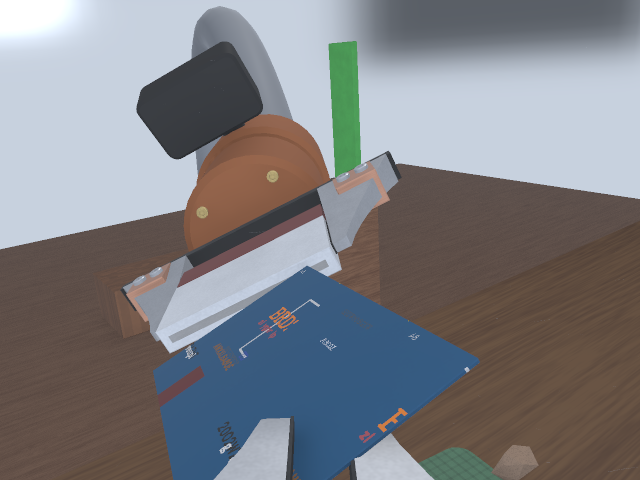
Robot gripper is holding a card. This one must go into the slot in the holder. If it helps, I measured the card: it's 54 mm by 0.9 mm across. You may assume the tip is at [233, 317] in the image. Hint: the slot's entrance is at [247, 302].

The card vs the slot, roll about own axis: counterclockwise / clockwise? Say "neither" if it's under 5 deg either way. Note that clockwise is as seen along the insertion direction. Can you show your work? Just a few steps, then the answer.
Across its tip, its midline runs from [158, 368] to [303, 269]
Matched to the slot, that would run from [156, 366] to [305, 271]
So it's rolled about 2° counterclockwise
So: neither
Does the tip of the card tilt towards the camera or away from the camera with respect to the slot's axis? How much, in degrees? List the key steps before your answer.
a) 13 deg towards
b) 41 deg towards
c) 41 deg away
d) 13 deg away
Tip at [233, 317]
50 mm back along its center line: [280, 379]
If it were straight, that would be at [211, 423]
The difference has a component of 45.6 px towards the camera
At about 4.05 px/mm, that's 45.6 / 4.05 = 11.3 mm
Its rear end leans asin(11.3 / 50) = 13° that way, so its tip points away from the camera
So: d
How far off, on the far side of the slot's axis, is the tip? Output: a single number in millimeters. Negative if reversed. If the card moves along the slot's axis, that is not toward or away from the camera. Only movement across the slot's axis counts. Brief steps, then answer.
Tip at [233, 317], slot at [247, 302]
Gap along the axis ≈ 9.7 mm
Pushed straight in, it lands at [236, 303]
Its miss has a component of 3.1 px away from the camera
Scale that way ≈ 2.92 px/mm
Offset = 3.1 / 2.92 = 1.1 mm
So: +1.1
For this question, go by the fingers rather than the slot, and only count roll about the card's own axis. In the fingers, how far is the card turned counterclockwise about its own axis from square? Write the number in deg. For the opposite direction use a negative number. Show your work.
Across its tip, its midline runs from [158, 368] to [303, 269]
Square in the fingers, that would run from [142, 328] to [314, 307]
So it's rolled about 29° counterclockwise
So: +29
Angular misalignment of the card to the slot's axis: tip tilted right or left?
Left
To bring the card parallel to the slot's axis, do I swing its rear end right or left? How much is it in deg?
Left, 15 deg
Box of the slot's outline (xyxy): [168, 259, 329, 343]
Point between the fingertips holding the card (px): [320, 425]
